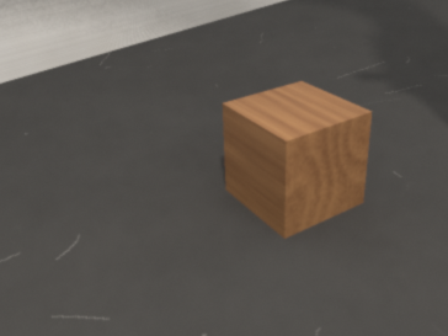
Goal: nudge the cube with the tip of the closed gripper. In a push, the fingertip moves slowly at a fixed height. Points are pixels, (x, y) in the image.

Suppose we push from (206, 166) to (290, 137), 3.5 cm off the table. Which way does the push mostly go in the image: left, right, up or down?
right

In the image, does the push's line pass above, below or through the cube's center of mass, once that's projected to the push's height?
Through it

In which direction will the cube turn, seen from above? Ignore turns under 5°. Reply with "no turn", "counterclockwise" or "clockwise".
no turn
